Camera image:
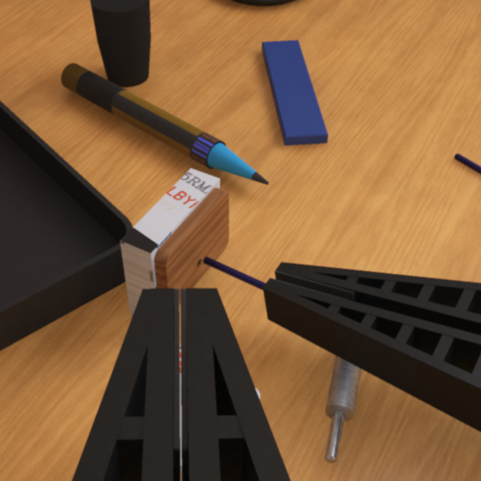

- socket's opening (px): [199, 263]
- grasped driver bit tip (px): [204, 259]
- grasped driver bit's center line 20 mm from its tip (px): [251, 281]
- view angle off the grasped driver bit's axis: 66°
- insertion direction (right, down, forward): [-0.85, -0.36, 0.38]
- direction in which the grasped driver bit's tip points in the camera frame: [-0.83, -0.39, 0.40]
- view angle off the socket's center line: 68°
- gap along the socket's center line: 1.6 mm
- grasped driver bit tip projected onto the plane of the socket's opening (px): [201, 258]
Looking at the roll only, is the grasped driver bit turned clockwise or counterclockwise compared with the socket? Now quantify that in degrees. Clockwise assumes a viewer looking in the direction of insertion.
Unclear from this view: somewhere between 35° clockwise and 22° counterclockwise. I'd look again from closer, or from another side.
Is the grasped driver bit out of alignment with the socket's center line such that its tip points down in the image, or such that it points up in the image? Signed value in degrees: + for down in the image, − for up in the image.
-2
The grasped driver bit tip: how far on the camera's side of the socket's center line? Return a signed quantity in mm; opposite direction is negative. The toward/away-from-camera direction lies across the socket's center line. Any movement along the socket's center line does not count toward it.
-0.1
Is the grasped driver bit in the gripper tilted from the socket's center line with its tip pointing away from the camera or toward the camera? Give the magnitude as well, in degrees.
away, 2°
